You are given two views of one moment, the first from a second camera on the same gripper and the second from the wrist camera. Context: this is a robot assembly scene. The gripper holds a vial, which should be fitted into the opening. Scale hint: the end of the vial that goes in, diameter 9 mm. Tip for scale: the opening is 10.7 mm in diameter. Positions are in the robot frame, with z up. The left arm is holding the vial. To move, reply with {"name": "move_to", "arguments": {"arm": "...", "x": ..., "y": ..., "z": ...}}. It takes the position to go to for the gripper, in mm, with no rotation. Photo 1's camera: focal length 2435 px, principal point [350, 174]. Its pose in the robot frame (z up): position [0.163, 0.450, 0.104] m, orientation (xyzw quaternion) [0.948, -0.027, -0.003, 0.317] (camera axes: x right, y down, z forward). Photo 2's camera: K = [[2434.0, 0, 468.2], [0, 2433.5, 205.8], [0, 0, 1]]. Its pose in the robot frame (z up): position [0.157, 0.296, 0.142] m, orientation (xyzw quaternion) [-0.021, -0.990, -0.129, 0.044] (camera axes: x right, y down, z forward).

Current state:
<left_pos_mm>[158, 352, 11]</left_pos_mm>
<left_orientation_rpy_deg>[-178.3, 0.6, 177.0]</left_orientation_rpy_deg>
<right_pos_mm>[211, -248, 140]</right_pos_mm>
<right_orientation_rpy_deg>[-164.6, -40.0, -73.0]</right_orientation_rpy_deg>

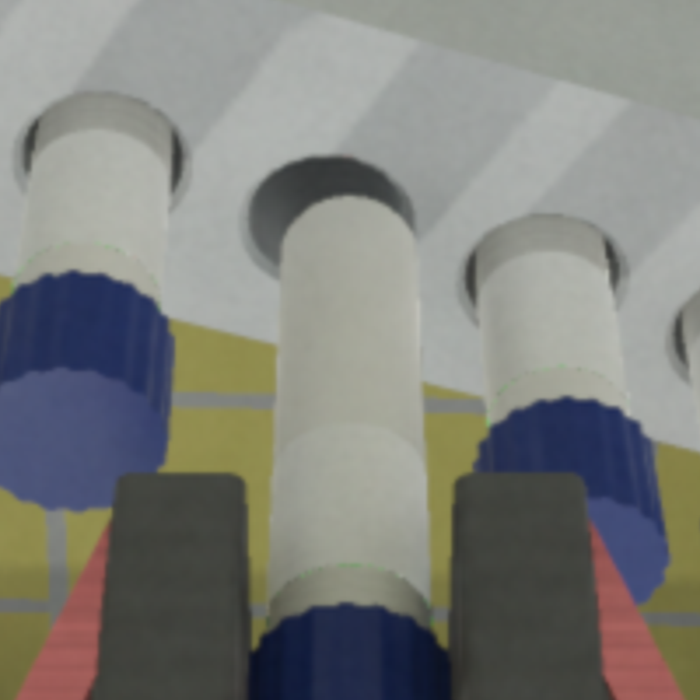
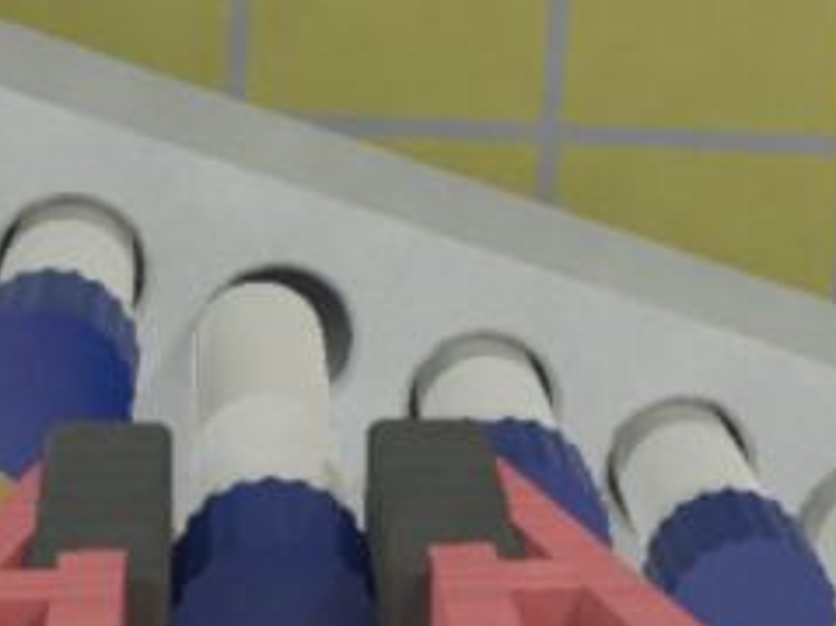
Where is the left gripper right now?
[158, 352, 11]
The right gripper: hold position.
{"name": "move_to", "arguments": {"arm": "right", "x": 211, "y": -248, "z": 140}}
